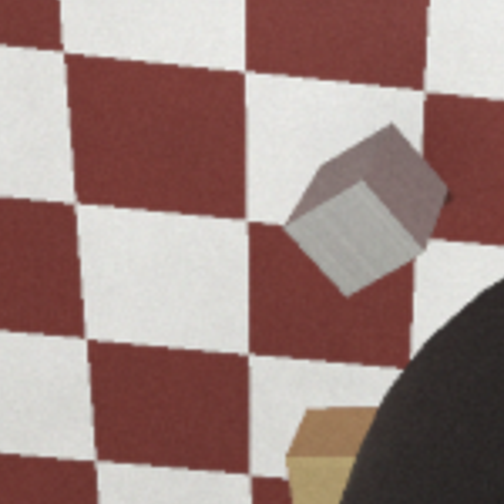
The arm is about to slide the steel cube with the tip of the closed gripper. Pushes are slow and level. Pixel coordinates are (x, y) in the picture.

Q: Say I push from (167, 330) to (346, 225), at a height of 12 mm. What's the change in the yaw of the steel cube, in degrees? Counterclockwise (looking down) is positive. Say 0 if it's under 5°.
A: 0

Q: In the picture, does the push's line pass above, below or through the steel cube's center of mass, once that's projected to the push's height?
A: Through it

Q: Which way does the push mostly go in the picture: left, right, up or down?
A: right
